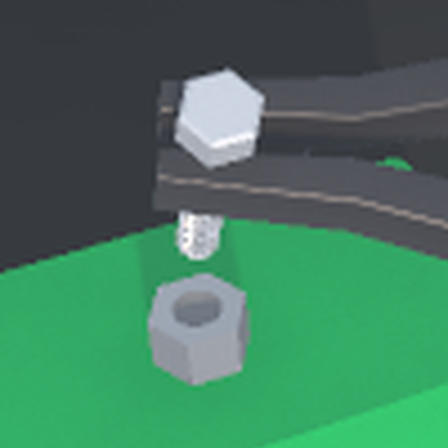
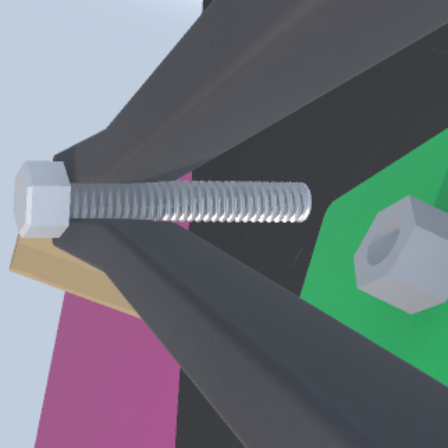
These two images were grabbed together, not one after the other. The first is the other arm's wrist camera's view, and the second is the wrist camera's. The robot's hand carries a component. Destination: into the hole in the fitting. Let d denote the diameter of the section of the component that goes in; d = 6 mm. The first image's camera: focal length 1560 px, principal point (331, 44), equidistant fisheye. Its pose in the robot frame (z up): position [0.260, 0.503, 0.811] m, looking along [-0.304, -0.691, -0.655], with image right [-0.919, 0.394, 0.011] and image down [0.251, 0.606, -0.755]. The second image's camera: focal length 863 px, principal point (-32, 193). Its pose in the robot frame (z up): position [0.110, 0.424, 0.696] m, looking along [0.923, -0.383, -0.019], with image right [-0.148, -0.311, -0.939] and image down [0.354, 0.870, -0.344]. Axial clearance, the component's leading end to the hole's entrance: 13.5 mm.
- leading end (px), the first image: (196, 240)
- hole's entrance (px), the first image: (197, 308)
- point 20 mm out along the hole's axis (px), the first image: (184, 205)
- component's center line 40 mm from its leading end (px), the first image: (220, 112)
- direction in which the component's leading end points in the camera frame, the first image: [-0.15, 0.49, 0.86]
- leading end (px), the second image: (301, 202)
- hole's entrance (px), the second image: (383, 242)
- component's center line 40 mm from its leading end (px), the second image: (31, 199)
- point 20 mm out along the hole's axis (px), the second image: (258, 182)
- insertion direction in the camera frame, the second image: [0.90, 0.44, -0.02]
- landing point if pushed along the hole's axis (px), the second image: (386, 242)
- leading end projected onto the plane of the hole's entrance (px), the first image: (205, 308)

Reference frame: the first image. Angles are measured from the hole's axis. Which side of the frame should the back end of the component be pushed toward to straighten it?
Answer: Left

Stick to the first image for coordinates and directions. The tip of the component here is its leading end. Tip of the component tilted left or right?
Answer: Left

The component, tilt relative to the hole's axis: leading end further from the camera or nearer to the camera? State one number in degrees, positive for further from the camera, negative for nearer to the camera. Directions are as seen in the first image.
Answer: 26

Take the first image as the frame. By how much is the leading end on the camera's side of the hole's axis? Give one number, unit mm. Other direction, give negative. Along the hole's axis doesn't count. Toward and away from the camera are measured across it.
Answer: 0.2

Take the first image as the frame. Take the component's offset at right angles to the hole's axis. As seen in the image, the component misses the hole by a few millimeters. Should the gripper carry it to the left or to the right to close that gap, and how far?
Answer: To the left, 1.2 mm

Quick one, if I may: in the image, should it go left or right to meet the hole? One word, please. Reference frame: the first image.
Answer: left

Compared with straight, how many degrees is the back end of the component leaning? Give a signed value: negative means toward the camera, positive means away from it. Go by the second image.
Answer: -15°

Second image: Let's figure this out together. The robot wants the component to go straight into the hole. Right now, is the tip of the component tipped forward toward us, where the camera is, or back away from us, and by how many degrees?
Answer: Back away from us, 15 degrees.

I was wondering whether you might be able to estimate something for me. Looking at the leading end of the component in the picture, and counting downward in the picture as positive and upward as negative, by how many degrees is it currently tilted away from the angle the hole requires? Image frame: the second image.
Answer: -23°

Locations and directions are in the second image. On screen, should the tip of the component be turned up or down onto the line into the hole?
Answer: down

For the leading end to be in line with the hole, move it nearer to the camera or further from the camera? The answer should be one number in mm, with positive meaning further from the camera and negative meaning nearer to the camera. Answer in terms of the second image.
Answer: 1.2

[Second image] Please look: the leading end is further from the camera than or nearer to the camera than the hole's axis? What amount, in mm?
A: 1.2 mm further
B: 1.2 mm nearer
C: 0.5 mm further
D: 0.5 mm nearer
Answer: B
